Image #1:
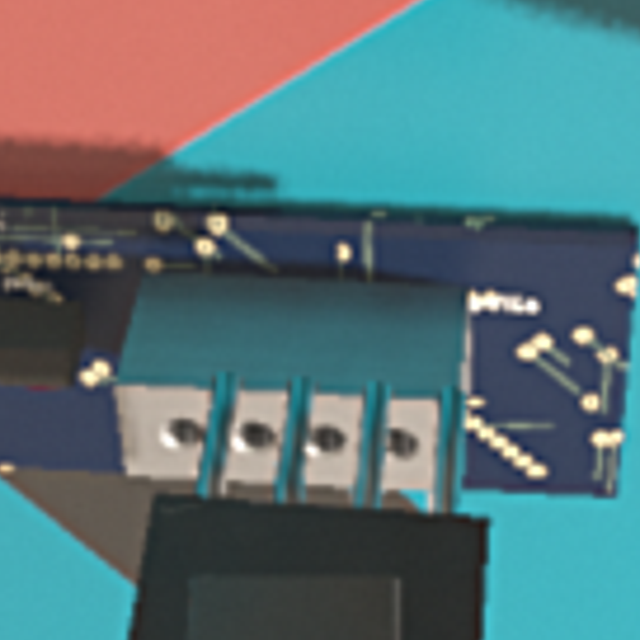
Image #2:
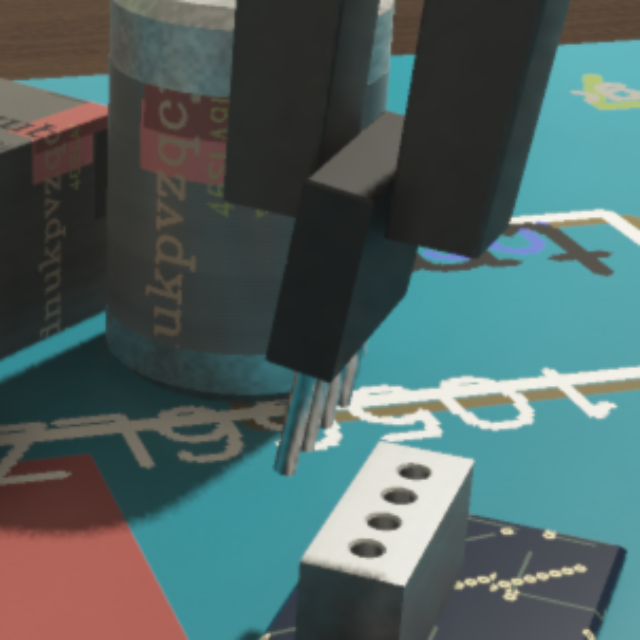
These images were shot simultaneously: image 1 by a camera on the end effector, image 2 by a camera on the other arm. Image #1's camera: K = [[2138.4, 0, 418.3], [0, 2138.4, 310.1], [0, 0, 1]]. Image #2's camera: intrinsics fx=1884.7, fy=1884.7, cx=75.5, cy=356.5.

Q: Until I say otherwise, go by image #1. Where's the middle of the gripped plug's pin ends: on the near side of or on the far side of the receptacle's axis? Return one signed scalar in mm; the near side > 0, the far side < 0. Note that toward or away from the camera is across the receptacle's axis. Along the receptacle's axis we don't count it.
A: 9
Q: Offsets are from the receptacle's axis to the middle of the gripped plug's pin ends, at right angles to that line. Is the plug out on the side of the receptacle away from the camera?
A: No
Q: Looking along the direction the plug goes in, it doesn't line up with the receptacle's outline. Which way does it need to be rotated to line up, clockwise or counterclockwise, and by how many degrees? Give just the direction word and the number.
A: counterclockwise 2
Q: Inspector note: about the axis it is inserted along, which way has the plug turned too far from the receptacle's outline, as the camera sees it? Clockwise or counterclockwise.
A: clockwise
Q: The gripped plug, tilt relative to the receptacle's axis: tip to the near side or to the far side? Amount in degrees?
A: Near side, 9°
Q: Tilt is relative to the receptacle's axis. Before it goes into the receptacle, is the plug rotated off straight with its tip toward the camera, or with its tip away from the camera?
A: It's rotated with its tip toward the camera.
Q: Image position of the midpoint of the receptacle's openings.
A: (290, 439)
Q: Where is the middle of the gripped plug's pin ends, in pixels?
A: (339, 387)
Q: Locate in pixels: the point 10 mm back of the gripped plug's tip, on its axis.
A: (325, 511)
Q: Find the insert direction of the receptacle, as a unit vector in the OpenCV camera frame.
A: [0.07, -0.67, 0.74]
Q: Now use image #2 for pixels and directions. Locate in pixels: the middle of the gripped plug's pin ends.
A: (313, 434)
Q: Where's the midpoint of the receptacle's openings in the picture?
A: (391, 508)
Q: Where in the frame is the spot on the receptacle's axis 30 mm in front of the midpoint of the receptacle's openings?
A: (418, 192)
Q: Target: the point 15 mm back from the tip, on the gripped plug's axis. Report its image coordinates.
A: (347, 291)
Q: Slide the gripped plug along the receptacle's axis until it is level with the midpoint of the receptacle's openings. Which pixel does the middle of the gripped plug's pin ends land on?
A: (311, 468)
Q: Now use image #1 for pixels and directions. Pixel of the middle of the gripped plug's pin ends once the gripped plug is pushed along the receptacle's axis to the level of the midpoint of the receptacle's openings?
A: (345, 352)
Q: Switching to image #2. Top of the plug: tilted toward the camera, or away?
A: Toward
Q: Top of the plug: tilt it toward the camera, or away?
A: Away
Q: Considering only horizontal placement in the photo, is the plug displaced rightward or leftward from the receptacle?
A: It's displaced leftward.
